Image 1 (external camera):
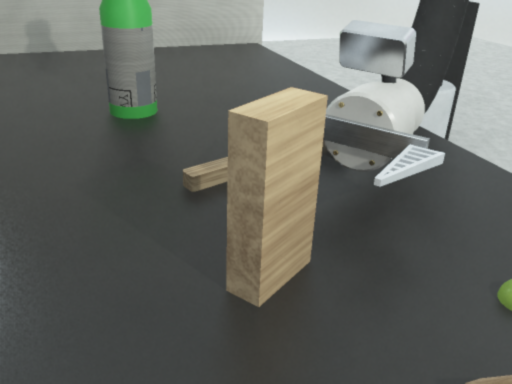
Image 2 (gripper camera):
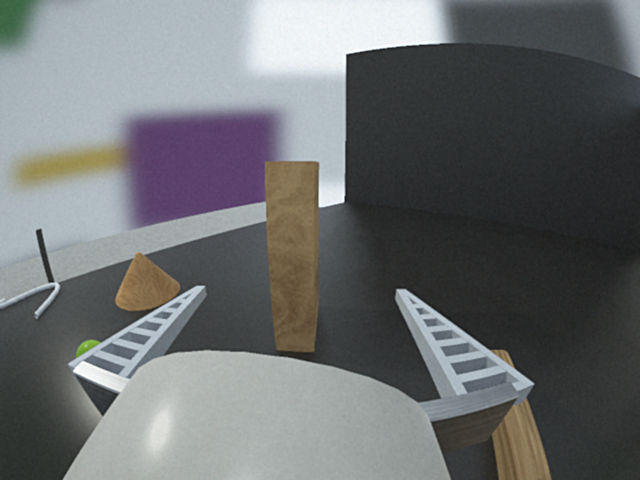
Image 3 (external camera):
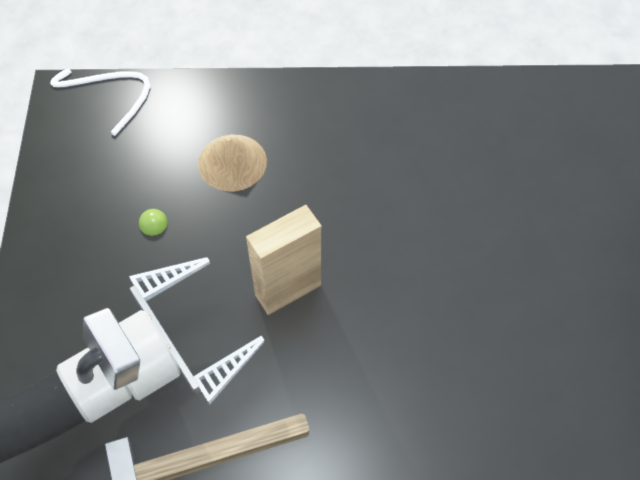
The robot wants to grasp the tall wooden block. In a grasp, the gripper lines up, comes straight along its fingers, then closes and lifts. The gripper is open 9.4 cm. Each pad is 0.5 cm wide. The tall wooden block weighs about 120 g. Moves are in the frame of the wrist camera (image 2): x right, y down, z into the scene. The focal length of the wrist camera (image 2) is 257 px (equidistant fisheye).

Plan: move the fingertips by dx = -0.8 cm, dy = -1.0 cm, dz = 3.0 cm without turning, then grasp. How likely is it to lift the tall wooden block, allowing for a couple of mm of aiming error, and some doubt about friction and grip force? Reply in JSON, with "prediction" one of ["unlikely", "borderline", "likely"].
{"prediction": "borderline"}

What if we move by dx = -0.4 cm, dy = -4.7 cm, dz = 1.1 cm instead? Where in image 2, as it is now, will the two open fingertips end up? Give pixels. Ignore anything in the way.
(207, 201) and (382, 200)

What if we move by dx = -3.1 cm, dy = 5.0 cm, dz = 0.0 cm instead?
(168, 370) and (330, 387)
